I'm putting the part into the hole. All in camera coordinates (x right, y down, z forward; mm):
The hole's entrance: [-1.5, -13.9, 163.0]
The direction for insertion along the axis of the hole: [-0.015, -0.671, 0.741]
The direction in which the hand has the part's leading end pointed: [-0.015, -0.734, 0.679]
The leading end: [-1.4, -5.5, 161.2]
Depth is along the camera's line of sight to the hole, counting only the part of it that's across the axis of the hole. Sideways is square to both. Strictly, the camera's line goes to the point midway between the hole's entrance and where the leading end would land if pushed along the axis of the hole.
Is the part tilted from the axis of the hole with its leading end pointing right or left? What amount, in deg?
0 degrees
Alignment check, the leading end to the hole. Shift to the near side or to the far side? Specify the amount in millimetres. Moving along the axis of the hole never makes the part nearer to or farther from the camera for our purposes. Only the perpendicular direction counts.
5.0 mm to the near side
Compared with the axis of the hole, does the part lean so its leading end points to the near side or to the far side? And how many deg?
5 degrees to the near side
